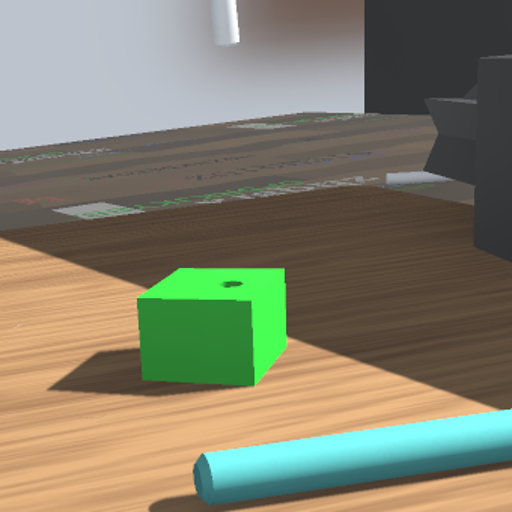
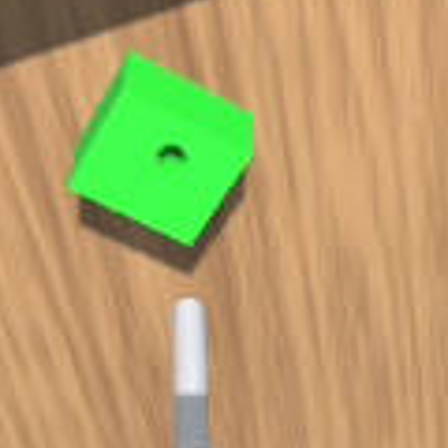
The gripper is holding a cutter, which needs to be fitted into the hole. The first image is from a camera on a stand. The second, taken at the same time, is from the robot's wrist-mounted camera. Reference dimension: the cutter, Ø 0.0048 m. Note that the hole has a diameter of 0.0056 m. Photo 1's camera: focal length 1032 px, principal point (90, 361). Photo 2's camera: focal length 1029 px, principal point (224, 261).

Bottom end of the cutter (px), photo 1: (227, 45)
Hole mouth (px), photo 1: (229, 284)
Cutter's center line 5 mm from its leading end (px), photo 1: (224, 18)
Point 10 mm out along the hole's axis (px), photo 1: (227, 236)
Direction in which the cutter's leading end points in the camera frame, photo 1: [0.15, 0.93, 0.34]
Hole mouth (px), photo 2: (171, 157)
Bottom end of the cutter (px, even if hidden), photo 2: (188, 308)
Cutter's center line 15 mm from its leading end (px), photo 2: (190, 380)
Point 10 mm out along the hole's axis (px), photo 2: (169, 184)
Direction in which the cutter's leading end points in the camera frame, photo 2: [-0.05, -0.63, 0.77]
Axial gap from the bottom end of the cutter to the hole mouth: 47.7 mm
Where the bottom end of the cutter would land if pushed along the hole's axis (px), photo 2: (193, 154)
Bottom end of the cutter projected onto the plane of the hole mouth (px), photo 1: (237, 288)
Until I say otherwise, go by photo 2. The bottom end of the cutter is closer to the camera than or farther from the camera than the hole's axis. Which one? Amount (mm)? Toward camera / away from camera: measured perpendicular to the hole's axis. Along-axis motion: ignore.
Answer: 0.9 mm closer
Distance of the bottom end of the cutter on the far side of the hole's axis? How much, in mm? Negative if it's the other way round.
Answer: -0.9
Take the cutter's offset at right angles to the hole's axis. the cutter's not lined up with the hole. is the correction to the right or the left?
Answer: to the left
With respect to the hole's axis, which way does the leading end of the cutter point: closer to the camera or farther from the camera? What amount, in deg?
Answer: 4.2° closer
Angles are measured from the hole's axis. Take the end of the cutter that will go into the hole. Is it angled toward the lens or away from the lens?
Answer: Toward the lens
